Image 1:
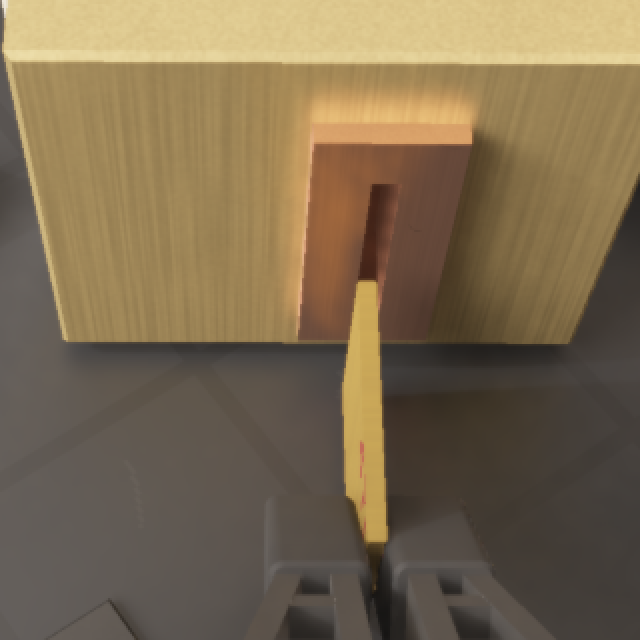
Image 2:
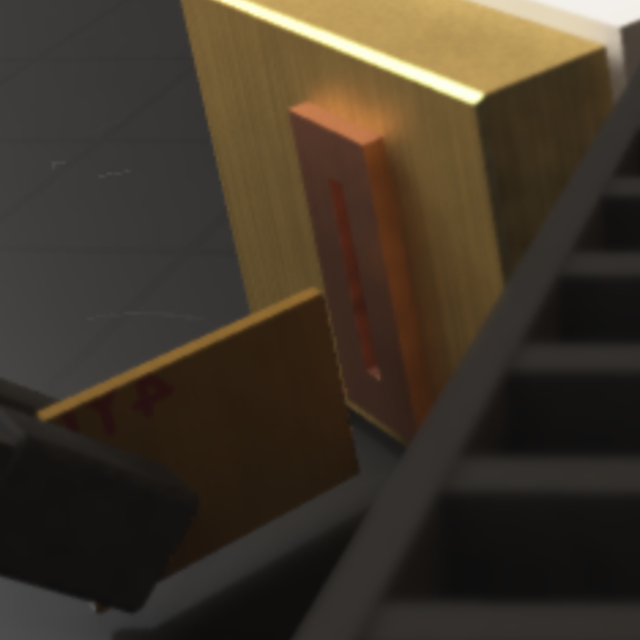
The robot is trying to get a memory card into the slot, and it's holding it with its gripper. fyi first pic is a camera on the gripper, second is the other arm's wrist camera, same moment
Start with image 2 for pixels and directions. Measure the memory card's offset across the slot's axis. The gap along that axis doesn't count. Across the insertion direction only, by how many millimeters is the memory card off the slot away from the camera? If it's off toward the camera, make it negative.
+7.0 mm
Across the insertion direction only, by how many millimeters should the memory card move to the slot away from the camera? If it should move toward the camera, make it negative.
-7.0 mm
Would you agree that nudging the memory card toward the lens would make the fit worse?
No
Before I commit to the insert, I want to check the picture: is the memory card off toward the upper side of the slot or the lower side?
It's off toward the lower side in the picture.
